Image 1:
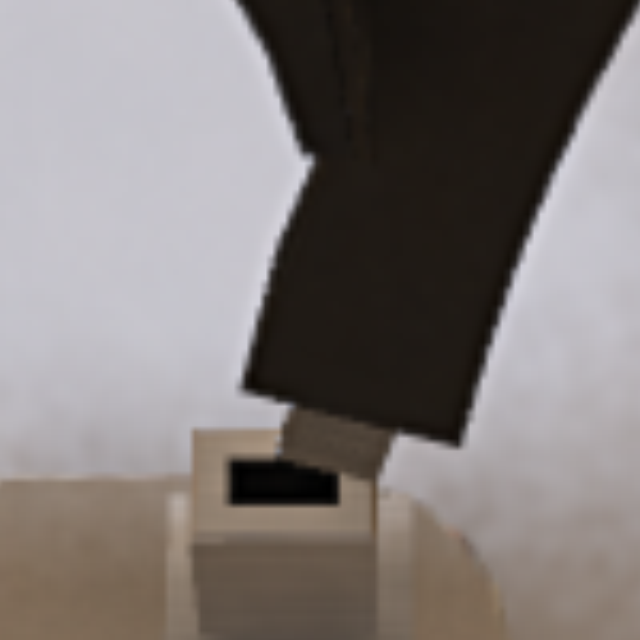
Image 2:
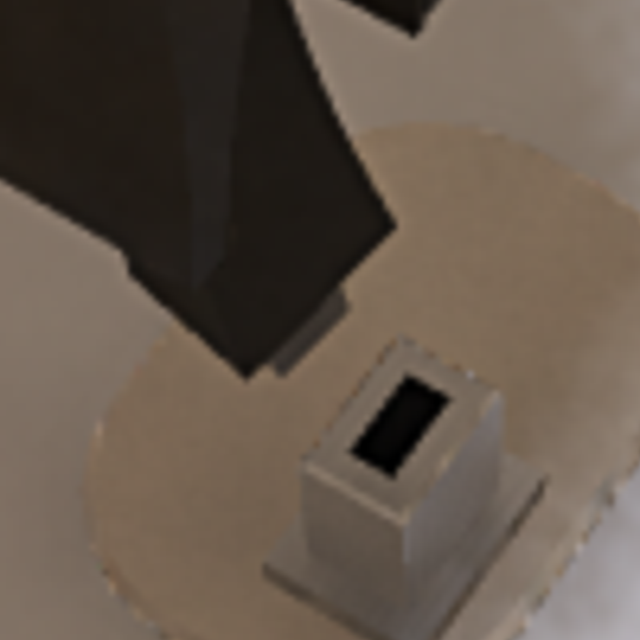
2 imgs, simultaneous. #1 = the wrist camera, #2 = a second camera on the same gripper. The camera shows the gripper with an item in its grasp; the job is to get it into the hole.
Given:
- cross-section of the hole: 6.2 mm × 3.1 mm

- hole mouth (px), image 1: [284, 480]
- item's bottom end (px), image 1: [330, 452]
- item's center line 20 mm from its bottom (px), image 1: [400, 254]
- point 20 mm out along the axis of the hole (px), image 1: [272, 290]
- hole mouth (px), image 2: [399, 425]
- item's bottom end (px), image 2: [301, 331]
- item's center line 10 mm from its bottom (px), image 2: [268, 261]
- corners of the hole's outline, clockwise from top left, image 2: [407, 372], [452, 398], [392, 479], [347, 452]
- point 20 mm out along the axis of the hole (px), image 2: [390, 246]
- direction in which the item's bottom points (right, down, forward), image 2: [0.14, 0.32, 0.94]
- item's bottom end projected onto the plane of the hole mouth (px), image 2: [311, 425]
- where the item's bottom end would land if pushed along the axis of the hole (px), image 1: [333, 548]
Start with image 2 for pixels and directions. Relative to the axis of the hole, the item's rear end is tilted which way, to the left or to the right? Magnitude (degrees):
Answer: 7° left
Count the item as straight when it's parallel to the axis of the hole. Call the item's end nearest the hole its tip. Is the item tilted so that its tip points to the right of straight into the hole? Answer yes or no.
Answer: yes
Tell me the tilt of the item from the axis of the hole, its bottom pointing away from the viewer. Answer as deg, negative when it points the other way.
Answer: 7
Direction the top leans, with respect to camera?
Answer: Toward the camera.
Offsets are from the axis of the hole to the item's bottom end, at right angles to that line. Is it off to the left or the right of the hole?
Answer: left
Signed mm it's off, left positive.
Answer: 5.0 mm
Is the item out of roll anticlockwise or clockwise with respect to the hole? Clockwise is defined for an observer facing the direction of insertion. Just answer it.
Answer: clockwise
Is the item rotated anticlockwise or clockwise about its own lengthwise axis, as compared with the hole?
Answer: clockwise
